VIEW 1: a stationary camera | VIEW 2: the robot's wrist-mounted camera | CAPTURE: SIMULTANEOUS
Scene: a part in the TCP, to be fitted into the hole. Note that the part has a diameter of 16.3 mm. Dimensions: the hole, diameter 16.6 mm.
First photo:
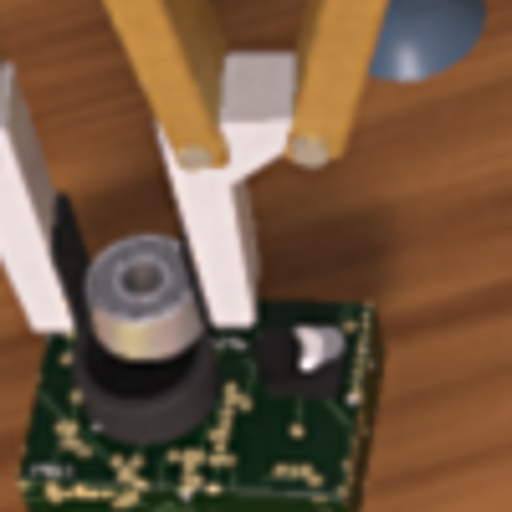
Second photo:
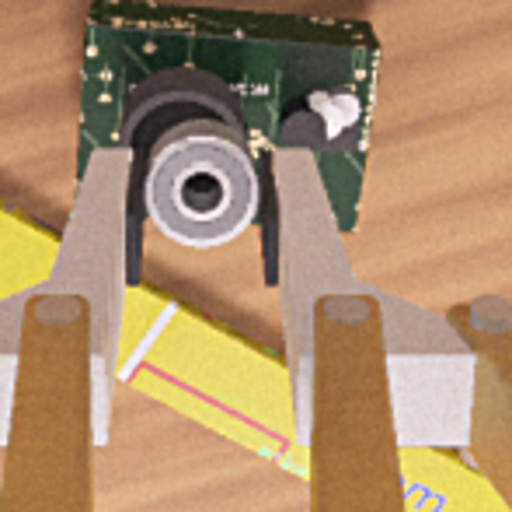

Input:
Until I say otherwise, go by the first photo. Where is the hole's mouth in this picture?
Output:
[140, 350]
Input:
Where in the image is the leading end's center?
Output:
[151, 314]
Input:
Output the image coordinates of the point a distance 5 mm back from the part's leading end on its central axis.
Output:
[145, 291]
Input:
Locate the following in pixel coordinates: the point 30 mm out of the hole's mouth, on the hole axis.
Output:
[101, 230]
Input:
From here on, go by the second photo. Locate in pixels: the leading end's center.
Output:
[201, 173]
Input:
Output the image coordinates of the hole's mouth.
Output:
[182, 150]
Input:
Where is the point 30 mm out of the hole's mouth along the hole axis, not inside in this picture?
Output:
[178, 254]
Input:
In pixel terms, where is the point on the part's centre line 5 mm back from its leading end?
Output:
[202, 185]
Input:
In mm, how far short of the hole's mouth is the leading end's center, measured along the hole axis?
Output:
8.5 mm
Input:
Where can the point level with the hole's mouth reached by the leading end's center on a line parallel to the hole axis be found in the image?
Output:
[201, 147]
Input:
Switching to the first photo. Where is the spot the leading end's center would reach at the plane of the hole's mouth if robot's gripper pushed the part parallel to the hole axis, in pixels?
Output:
[161, 347]
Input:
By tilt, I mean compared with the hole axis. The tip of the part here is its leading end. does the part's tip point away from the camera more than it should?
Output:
no
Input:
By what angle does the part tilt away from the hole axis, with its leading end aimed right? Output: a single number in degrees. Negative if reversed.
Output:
-2
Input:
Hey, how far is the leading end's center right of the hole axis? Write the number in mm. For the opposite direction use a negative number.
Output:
3.0
